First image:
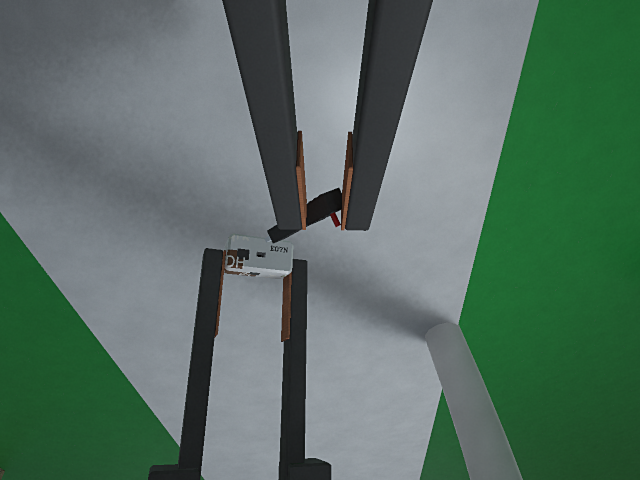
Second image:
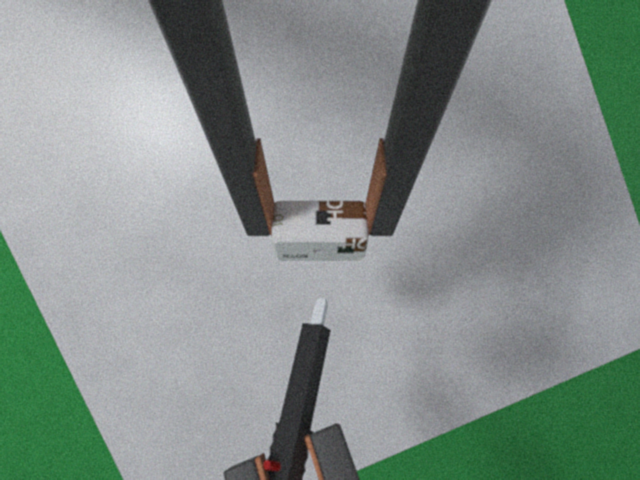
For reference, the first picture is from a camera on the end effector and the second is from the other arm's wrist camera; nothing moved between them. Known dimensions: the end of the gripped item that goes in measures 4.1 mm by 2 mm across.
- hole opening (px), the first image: [261, 254]
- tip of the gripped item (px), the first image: [267, 239]
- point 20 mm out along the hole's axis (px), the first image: [270, 244]
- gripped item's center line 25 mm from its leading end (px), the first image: [293, 224]
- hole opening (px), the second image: [320, 251]
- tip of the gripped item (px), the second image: [322, 299]
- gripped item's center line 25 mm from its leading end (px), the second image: [306, 374]
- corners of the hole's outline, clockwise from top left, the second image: [313, 249], [326, 249], [326, 252], [313, 252]
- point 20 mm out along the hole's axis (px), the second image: [320, 305]
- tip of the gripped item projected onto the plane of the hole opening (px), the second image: [322, 254]
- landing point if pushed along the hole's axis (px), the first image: [259, 248]

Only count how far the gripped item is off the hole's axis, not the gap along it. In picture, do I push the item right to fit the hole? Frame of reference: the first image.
Yes

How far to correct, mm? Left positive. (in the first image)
-1 mm

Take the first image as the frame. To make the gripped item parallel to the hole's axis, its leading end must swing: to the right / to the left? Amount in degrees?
12° right

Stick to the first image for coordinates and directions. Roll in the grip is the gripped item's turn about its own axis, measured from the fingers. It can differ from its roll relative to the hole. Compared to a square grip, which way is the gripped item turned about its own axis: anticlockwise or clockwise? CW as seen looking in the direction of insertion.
anticlockwise

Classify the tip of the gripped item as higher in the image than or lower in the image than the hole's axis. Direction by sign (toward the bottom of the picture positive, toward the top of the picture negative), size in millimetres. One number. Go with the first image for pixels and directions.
-3

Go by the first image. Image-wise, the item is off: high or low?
High

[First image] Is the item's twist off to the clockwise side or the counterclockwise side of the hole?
counterclockwise
